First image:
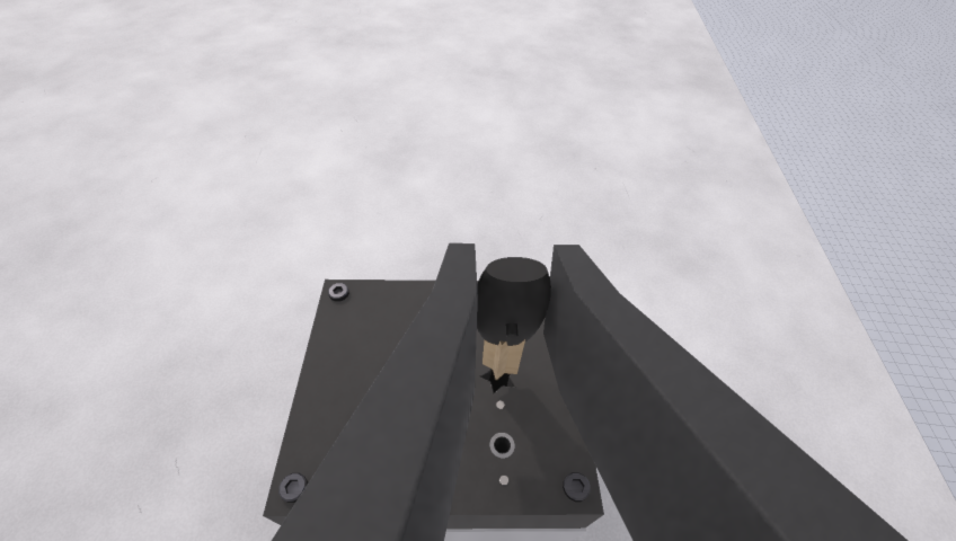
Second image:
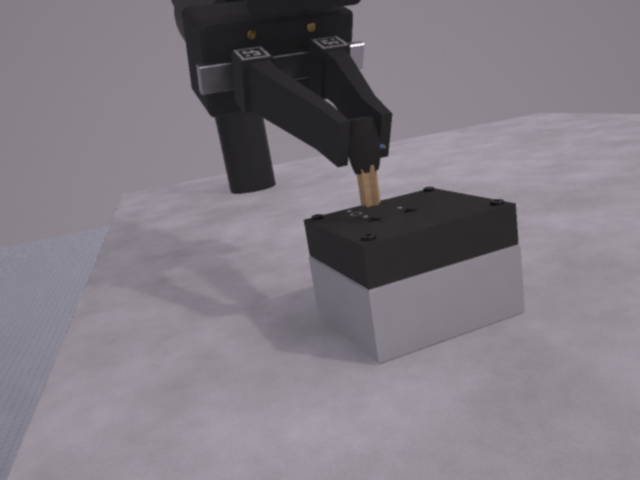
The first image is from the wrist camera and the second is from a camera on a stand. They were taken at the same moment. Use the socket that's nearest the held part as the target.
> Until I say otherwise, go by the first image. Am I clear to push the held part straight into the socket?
Yes. It's lined up and straight, so guide it straight in.
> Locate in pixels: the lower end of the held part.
(500, 364)
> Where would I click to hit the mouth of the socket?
(498, 376)
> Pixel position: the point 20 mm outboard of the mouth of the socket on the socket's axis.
(505, 338)
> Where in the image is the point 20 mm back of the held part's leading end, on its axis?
(507, 322)
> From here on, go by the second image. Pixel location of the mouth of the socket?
(373, 219)
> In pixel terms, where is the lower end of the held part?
(371, 204)
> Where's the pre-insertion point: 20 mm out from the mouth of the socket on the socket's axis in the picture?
(367, 176)
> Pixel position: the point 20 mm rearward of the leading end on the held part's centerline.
(365, 160)
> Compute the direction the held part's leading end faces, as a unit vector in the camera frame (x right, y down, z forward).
[0.16, 0.95, 0.26]
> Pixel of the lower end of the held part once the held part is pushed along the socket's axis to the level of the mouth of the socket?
(373, 219)
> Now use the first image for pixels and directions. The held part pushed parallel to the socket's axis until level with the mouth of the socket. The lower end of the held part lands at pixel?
(498, 376)
